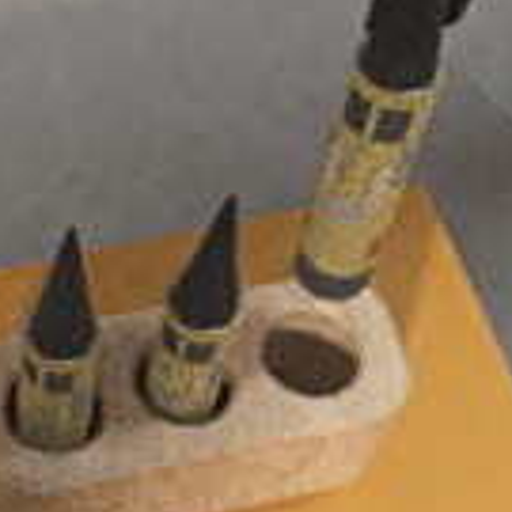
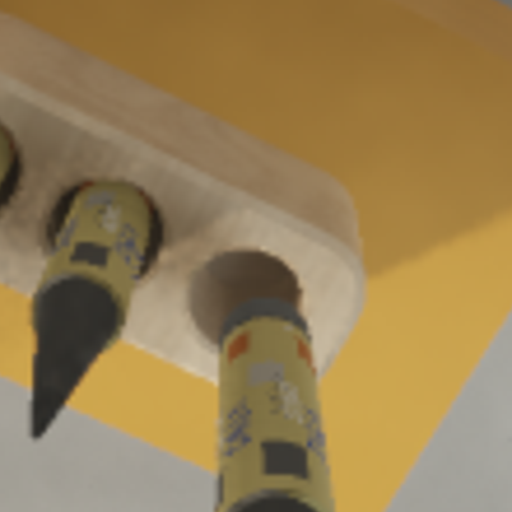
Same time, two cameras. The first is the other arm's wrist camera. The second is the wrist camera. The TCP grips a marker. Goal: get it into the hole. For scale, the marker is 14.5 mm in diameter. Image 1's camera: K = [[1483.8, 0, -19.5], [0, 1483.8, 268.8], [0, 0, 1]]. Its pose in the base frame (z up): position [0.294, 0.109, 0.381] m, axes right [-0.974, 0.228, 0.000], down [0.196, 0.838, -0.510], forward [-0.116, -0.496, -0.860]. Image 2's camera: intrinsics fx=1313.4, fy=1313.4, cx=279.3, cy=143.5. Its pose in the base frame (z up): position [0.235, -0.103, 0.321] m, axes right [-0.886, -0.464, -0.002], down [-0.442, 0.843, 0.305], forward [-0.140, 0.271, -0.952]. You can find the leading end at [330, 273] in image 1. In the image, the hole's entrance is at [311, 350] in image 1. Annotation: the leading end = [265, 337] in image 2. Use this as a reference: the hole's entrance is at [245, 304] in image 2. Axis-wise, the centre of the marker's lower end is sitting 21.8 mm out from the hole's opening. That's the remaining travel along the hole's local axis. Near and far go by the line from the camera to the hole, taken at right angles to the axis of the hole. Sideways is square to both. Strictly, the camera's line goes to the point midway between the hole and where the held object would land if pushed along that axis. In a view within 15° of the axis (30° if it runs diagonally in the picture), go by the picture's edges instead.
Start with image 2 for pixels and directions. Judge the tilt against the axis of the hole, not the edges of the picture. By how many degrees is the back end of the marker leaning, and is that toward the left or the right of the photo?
2°, toward the right.
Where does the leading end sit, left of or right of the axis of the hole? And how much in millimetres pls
right, 4 mm
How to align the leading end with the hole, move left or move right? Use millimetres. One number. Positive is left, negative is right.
4
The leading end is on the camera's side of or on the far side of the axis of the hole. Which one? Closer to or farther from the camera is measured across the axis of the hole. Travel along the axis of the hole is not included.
camera's side
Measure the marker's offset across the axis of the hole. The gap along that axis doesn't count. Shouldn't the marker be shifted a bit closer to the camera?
No
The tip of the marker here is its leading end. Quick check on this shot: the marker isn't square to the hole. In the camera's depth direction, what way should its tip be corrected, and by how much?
Toward the camera, 3°
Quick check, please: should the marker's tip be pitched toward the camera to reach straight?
Yes
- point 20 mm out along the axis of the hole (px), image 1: [331, 303]
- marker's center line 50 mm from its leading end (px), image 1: [385, 106]
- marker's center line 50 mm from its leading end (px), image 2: [274, 497]
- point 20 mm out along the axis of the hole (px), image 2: [242, 356]
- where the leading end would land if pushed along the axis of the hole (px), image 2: [266, 282]
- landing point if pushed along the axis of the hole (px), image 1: [309, 326]
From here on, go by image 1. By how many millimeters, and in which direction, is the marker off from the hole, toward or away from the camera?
5 mm away from the camera
